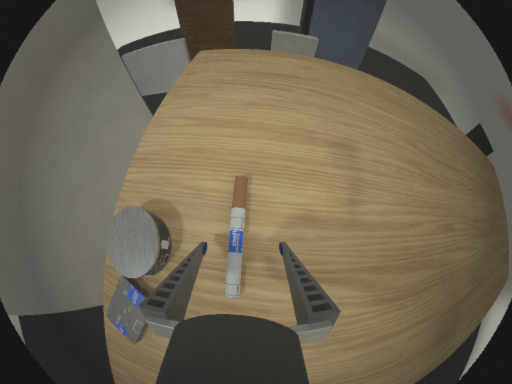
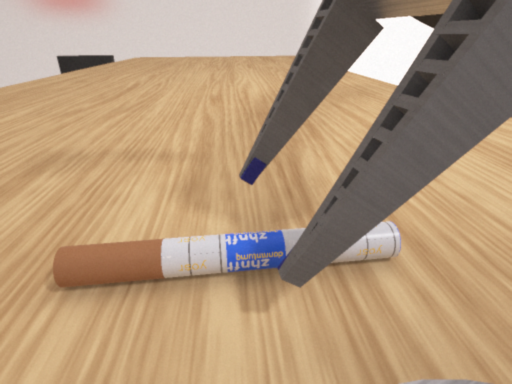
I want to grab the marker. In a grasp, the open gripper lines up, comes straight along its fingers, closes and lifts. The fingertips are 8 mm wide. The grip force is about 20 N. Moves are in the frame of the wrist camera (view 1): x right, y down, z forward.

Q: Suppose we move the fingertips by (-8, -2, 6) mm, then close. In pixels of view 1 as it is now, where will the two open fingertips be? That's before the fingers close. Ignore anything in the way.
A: (201, 241) and (270, 242)

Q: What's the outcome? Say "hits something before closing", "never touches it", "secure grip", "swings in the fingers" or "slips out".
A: slips out

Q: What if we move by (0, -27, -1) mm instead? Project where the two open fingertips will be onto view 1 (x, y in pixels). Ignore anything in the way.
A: (206, 219) and (279, 219)

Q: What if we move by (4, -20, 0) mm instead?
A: (210, 227) and (283, 226)

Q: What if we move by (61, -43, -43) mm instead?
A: (268, 210) and (355, 207)

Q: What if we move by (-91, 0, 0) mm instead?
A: (139, 238) and (194, 243)
